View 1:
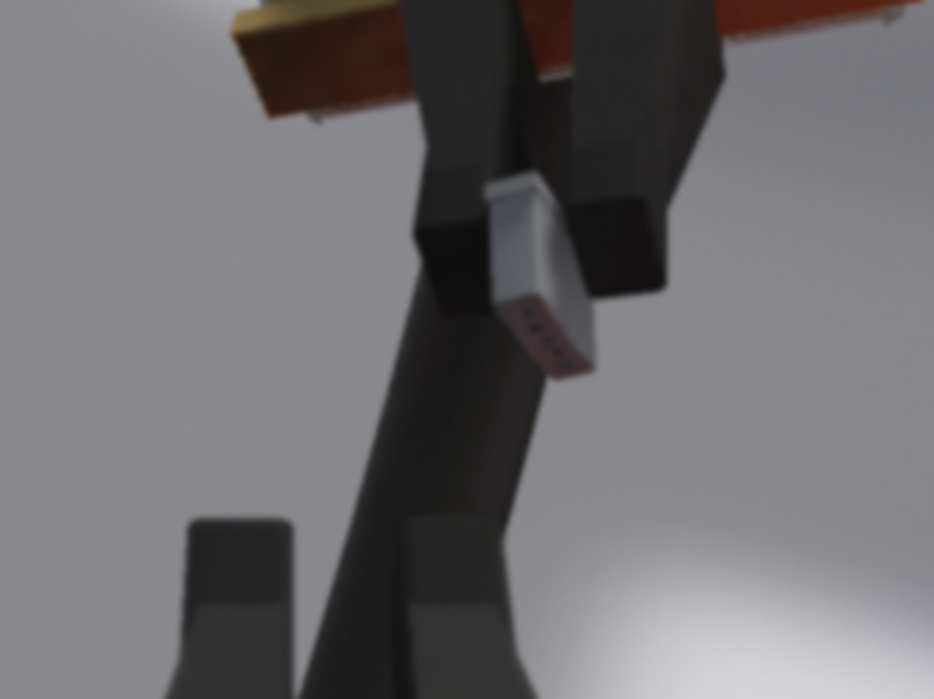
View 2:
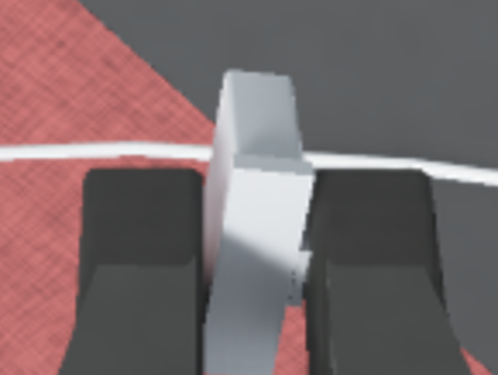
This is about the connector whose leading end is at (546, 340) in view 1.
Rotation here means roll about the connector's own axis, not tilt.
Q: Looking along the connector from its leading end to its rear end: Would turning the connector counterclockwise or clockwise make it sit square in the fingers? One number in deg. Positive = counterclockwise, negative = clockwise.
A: -8
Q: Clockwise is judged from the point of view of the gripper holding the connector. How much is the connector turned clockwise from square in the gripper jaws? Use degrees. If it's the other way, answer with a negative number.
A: 8
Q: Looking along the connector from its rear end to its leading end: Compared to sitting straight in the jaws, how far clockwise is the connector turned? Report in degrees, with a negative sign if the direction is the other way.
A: 8
